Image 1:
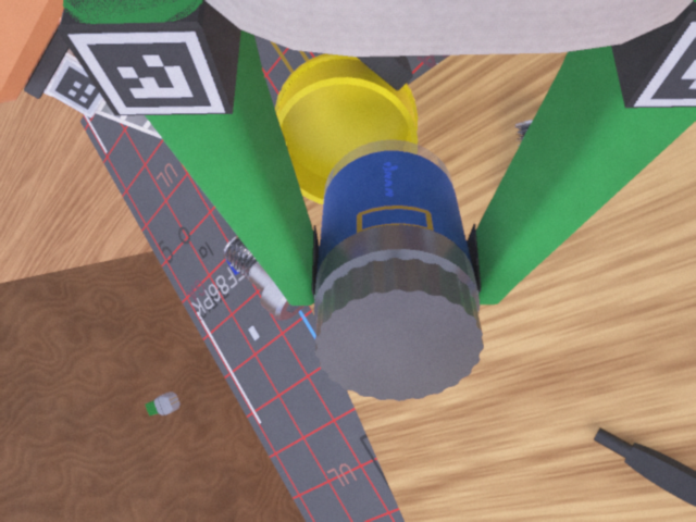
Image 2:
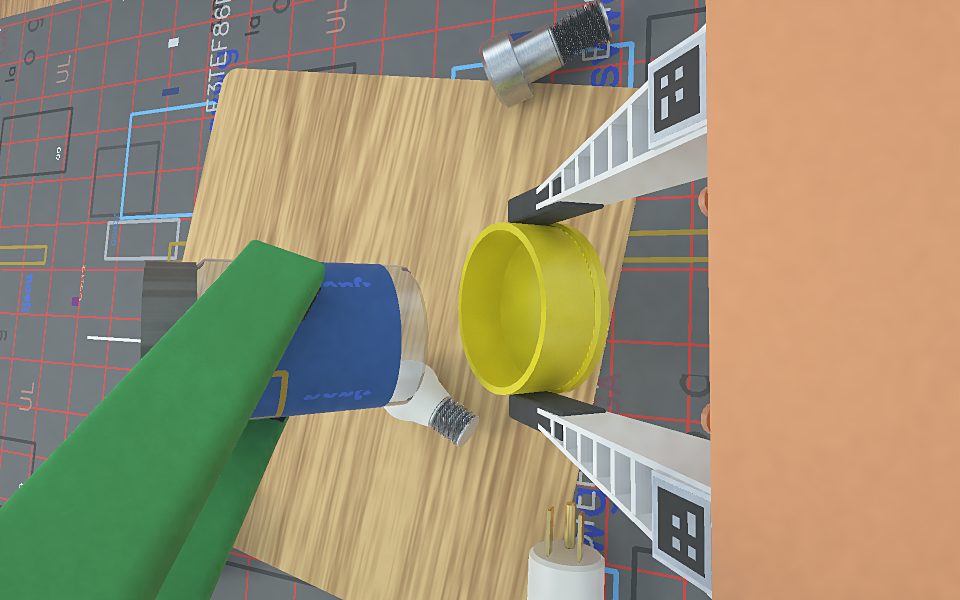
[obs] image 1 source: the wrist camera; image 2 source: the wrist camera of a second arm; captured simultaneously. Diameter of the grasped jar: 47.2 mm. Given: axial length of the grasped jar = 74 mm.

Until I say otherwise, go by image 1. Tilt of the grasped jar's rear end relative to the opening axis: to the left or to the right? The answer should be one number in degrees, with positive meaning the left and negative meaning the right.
0

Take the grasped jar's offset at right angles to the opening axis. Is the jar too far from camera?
Yes
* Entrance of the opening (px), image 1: (344, 148)
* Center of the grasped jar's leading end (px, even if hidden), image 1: (388, 194)
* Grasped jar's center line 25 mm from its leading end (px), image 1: (391, 236)
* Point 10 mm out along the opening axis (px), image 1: (344, 161)
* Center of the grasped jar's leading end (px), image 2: (403, 334)
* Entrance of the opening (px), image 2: (496, 308)
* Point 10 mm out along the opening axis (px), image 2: (470, 308)
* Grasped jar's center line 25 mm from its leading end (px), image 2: (329, 336)
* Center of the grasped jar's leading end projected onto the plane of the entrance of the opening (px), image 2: (475, 331)
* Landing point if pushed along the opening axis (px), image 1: (386, 156)
